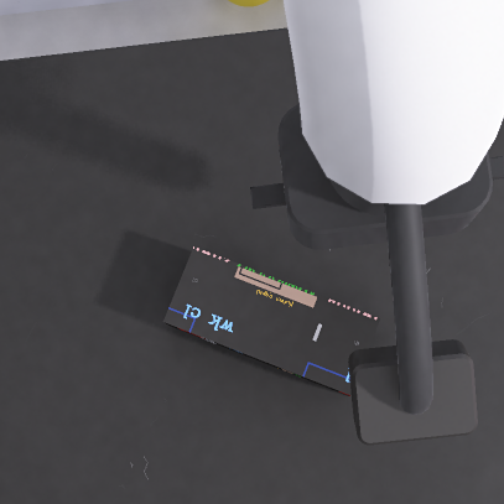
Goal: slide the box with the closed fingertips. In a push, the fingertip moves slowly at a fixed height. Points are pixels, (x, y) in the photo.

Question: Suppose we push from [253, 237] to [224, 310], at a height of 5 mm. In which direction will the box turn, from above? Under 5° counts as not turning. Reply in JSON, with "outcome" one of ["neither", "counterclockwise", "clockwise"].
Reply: {"outcome": "counterclockwise"}
